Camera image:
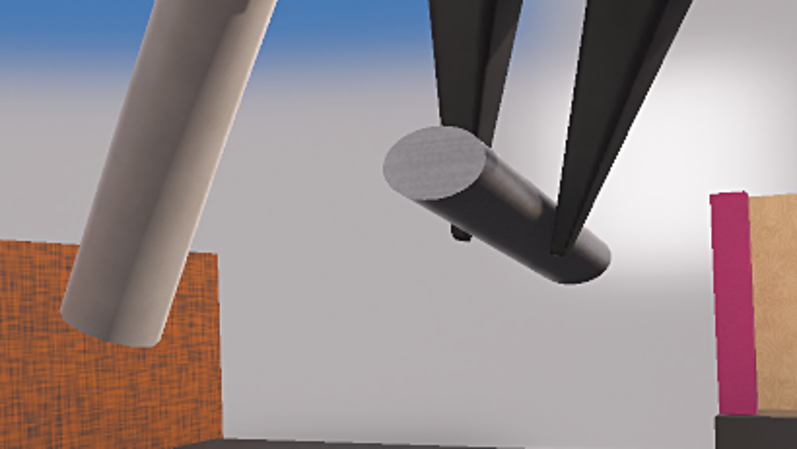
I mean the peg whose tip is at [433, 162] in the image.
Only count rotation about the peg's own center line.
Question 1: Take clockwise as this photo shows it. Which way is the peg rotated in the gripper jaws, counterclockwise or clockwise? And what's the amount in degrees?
counterclockwise, 12°

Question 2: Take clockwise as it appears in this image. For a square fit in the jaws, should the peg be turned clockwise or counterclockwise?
clockwise

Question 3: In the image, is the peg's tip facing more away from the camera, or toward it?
toward

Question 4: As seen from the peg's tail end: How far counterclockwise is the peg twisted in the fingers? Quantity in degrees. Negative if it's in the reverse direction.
-12

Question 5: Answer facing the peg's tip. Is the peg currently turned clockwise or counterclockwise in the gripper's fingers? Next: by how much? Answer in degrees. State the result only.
counterclockwise, 12°
